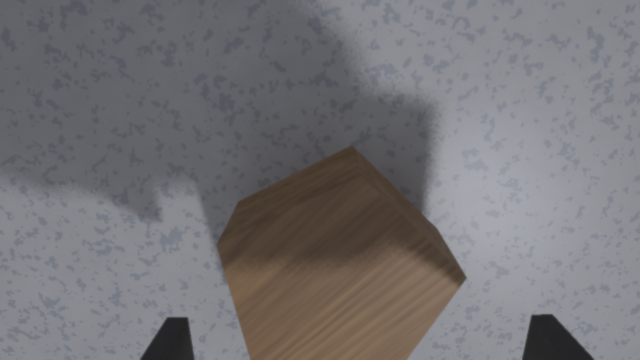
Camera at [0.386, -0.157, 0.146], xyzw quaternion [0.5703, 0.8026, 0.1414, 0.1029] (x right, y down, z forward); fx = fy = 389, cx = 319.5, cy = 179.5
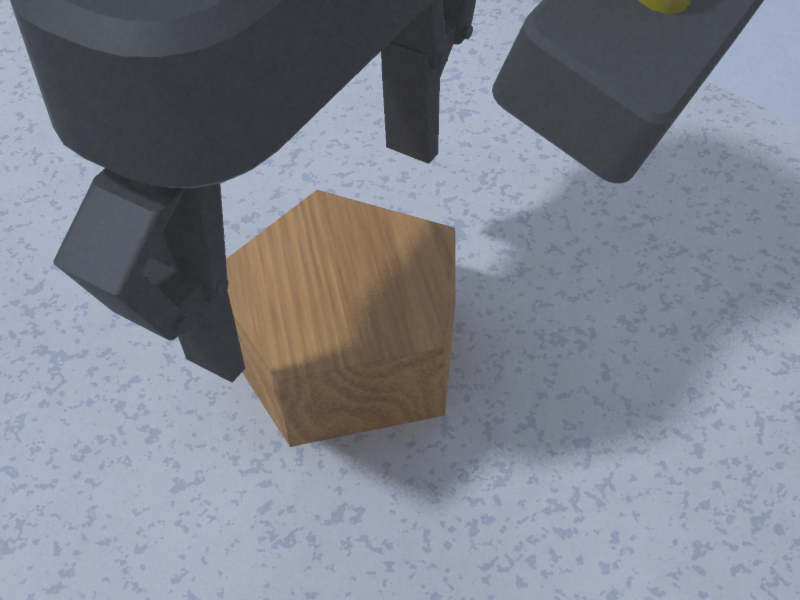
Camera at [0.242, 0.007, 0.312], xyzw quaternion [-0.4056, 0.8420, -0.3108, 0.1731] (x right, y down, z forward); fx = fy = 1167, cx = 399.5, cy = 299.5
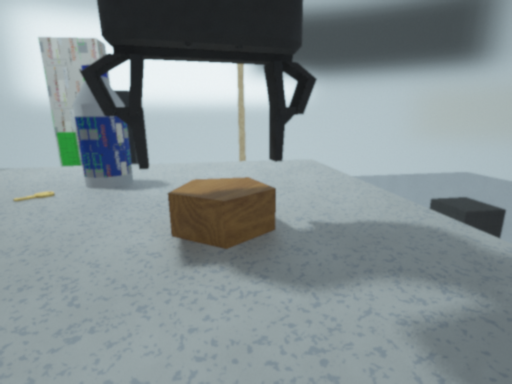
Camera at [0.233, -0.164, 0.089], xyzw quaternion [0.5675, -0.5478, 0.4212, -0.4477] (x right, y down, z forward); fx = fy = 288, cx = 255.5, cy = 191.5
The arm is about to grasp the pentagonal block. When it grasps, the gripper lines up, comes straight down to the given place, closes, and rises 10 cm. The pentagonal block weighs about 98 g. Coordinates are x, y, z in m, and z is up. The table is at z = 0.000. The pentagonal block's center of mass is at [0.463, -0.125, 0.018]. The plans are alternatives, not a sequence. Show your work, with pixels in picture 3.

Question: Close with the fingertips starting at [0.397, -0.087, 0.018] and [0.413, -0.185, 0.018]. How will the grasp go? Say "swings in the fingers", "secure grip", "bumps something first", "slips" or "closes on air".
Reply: Open fingertips: [146, 238] and [301, 229]
Their height above the table: 0.018 m
Way in: clear.
Between the pads: nothing. They close 0.006 m to the side of it.
Answer: closes on air

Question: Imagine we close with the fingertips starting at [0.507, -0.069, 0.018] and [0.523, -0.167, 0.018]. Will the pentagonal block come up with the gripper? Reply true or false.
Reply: Open fingertips: [174, 193] and [272, 189]
Their height above the table: 0.018 m
Way in: clear.
Between the pads: nothing. They close 0.008 m to the side of it.
Answer: false

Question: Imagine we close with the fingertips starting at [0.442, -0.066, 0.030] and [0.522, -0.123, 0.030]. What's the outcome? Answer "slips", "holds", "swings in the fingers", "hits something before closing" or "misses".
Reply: Open fingertips: [141, 200] and [230, 179]
Their height above the table: 0.030 m
Way in: clear.
The fingers overlap it by 0.006 m from their tips.
They meet a corner or a slope.
That's too steep for friction to hold.
Answer: slips
